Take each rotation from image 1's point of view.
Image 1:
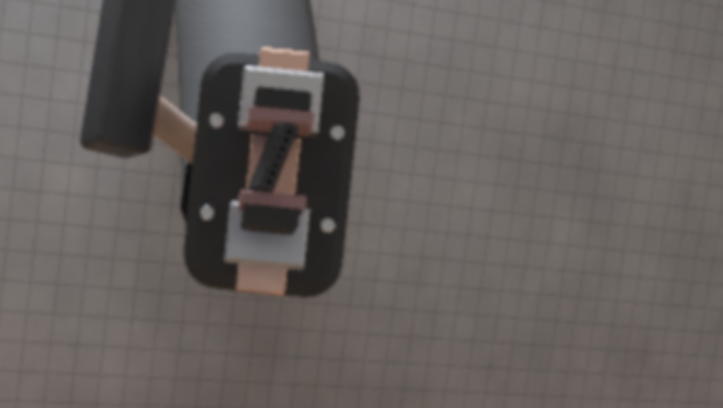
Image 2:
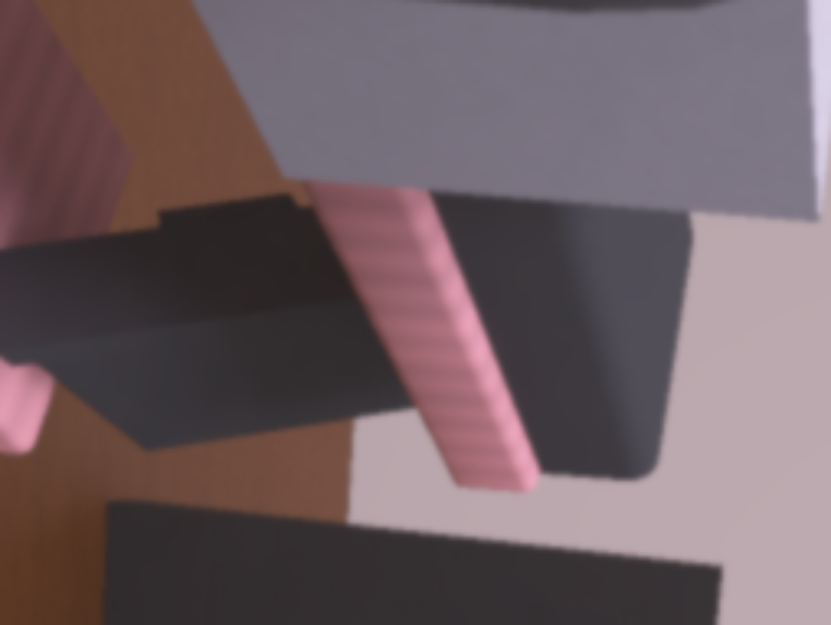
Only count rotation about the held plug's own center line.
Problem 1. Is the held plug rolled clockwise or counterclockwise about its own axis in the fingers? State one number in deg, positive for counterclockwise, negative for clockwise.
-16
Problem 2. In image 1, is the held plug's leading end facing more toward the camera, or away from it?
toward
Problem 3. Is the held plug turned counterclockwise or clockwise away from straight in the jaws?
clockwise
